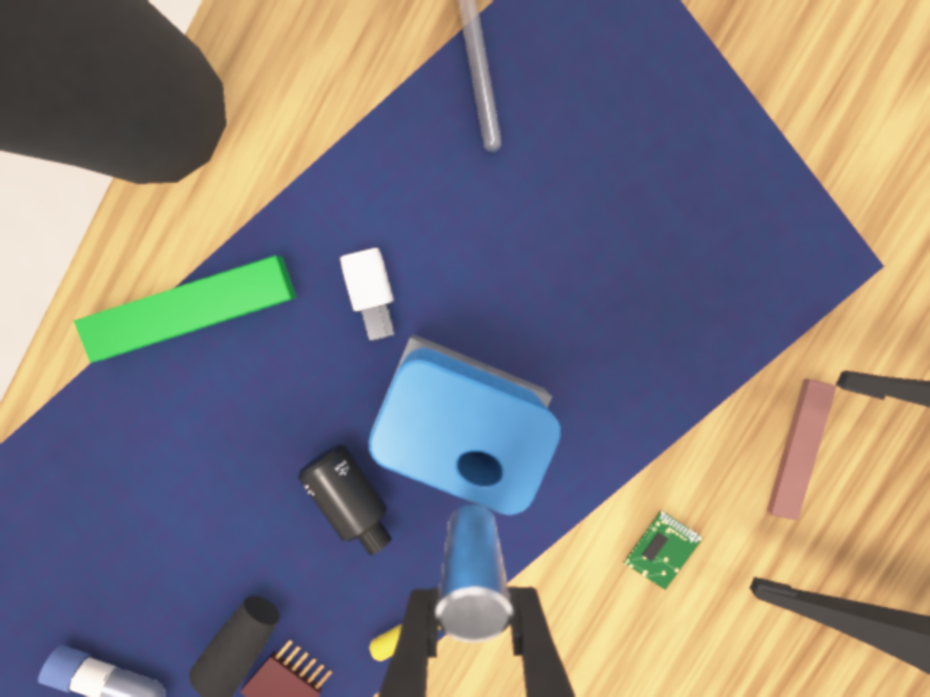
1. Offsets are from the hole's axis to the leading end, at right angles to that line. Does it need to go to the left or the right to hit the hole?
right
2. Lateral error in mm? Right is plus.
-6 mm
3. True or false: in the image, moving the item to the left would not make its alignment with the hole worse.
False
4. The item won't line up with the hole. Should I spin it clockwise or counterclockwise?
Spin it 24° clockwise.
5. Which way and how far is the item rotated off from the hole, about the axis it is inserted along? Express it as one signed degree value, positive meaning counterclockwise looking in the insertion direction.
+24°
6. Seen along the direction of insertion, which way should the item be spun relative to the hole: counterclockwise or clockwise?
It should be spun clockwise.
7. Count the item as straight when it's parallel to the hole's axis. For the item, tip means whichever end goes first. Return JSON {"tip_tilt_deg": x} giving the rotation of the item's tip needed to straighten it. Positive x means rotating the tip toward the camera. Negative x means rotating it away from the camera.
{"tip_tilt_deg": 9}
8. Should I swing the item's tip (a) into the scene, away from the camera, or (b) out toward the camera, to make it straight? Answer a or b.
b
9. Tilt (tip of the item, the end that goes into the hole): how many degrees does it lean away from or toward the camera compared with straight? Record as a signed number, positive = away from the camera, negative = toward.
9°
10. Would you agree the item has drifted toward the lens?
No
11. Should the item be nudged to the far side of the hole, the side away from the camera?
No
